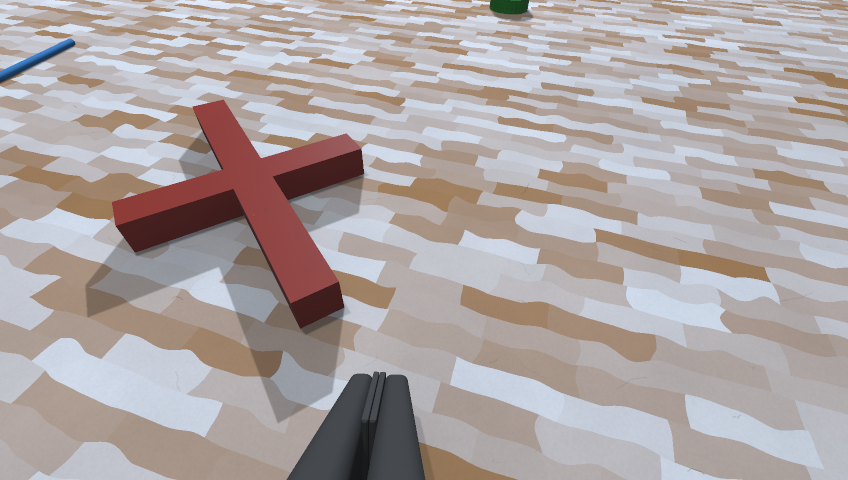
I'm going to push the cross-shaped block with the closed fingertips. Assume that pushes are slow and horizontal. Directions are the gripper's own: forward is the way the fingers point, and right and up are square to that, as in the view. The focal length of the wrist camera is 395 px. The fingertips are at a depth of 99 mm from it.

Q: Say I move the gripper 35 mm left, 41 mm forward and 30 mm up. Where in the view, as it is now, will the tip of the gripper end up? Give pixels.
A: [292, 253]

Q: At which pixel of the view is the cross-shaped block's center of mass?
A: [252, 186]

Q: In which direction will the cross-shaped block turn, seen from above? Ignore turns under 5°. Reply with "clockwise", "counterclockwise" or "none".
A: none

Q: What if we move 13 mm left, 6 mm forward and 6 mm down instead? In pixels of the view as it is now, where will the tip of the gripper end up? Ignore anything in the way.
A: [334, 410]

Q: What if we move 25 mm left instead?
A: [278, 402]

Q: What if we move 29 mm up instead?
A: [380, 292]

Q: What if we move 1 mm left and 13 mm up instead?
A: [377, 355]

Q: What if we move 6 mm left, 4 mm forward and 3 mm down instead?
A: [359, 405]

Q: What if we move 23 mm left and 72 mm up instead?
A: [276, 102]
